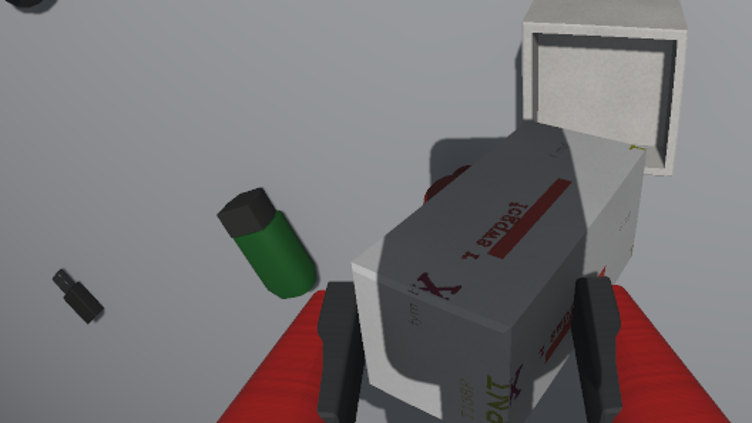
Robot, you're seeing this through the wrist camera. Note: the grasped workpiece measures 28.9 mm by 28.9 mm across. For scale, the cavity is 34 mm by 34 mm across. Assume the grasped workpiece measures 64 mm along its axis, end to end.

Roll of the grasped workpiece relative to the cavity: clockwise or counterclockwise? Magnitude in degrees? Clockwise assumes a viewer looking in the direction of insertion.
Clockwise, 1.1 degrees
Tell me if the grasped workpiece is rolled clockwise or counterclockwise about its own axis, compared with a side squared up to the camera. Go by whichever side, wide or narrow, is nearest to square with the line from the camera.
Counterclockwise
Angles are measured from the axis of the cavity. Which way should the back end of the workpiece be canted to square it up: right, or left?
It should be canted right.
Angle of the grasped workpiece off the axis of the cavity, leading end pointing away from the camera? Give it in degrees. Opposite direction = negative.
0.7
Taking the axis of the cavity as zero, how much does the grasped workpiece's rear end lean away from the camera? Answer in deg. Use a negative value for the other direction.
-0.7
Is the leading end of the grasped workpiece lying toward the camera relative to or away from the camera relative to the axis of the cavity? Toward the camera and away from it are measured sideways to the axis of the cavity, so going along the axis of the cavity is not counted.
Away
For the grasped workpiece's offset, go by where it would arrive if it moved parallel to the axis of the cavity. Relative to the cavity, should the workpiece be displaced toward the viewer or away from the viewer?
Toward the viewer
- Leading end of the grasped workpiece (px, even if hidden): (582, 187)
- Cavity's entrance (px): (601, 103)
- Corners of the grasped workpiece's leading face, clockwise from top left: (532, 122), (644, 148), (630, 249), (528, 219)
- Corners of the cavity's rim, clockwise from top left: (531, 32), (677, 40), (664, 168), (531, 159)
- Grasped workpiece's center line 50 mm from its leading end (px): (472, 313)
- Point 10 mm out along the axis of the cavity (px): (599, 121)
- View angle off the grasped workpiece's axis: 36.0 degrees
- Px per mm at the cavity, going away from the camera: 3.8
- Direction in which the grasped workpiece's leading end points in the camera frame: [0.51, -0.32, 0.80]
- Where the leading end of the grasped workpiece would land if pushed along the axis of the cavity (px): (586, 160)
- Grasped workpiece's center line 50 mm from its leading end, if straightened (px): (557, 339)
